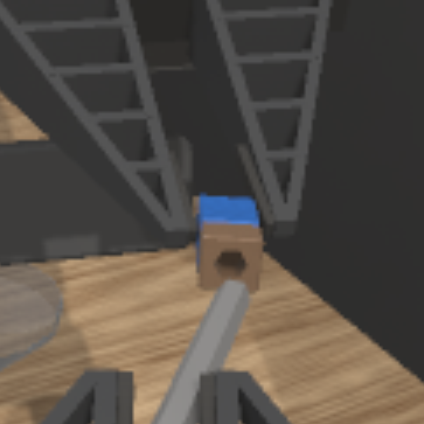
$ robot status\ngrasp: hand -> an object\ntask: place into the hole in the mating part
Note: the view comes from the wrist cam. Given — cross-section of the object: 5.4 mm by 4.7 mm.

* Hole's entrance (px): (230, 264)
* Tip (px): (234, 294)
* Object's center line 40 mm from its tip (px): (179, 414)
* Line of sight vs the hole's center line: 22°
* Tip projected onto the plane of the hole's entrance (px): (224, 228)

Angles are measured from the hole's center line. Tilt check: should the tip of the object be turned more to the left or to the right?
left

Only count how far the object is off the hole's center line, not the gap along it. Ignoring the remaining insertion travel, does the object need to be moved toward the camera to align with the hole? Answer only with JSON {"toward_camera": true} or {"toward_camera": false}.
{"toward_camera": false}

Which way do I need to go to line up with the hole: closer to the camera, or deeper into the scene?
Deeper into the scene.

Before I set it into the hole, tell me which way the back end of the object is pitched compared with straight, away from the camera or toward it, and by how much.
Toward the camera by 3°

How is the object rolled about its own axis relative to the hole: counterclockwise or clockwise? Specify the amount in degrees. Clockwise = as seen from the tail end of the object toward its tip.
Hard to tell from this view: somewhere between 19° clockwise and 10° counterclockwise. A closer look or another angle would help.
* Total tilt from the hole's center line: 13°
